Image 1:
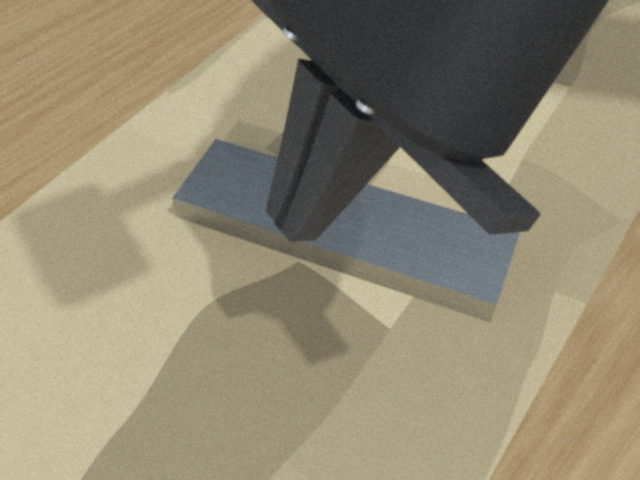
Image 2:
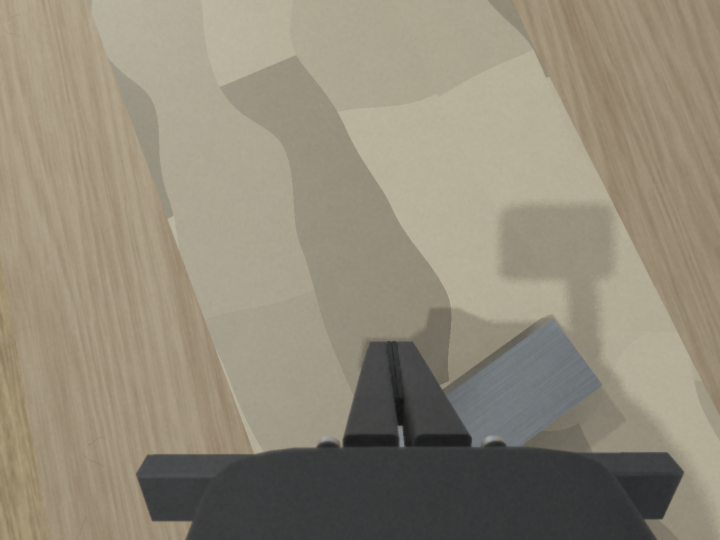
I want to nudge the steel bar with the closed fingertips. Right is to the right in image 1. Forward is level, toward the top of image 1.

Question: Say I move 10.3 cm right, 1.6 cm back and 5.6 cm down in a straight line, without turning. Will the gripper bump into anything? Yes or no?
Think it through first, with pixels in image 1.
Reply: Path of the gripper's tip: (290, 226) to (592, 362)
Height above the table: 7.3 cm to 1.7 cm
Nothing is in the way.
Answer: No
